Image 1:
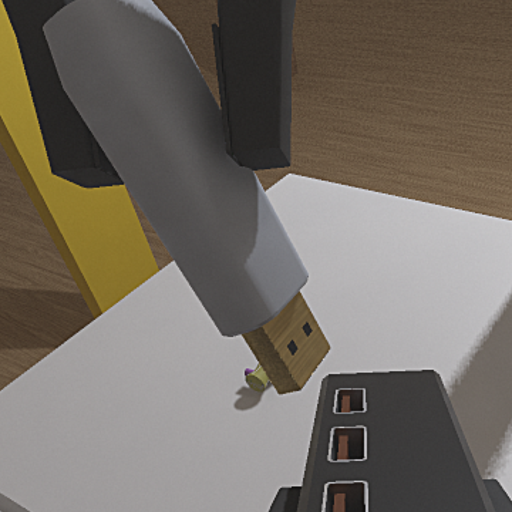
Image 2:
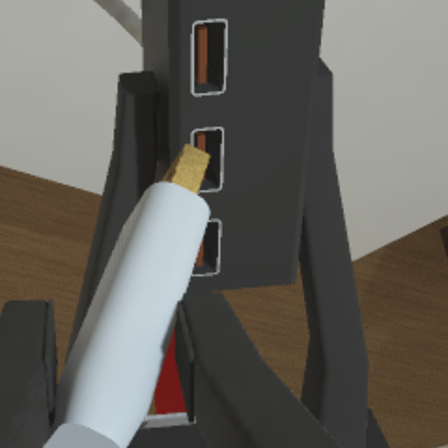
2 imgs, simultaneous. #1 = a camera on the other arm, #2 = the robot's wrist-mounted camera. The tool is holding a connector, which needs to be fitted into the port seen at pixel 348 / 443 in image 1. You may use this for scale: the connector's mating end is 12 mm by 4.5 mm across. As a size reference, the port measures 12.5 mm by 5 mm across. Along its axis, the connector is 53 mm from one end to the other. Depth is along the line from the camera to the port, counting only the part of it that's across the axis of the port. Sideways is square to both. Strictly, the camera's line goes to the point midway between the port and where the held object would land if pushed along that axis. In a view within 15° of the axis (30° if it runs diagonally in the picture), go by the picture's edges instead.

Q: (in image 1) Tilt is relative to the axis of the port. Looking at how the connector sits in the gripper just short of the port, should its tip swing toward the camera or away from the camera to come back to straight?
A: Its tip should swing 7° toward the camera.

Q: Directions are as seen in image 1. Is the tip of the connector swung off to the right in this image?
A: Yes.

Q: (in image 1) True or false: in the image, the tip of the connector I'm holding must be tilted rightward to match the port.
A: False

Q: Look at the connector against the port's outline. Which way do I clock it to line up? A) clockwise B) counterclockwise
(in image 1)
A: B

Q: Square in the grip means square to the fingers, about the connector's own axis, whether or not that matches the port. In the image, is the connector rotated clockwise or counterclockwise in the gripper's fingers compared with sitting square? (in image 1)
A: clockwise

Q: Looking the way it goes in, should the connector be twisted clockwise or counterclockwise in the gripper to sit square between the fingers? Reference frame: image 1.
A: It should be twisted counterclockwise in the gripper.

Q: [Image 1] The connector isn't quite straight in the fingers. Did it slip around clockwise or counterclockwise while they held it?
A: It slipped around clockwise, 23 degrees.

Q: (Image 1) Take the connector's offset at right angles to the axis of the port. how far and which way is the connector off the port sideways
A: 5.8 mm left

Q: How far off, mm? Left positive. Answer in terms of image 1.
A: 5.8 mm

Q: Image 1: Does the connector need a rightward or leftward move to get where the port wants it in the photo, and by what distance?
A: Rightward, 5.8 mm

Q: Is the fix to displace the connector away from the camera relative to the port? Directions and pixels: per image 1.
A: No
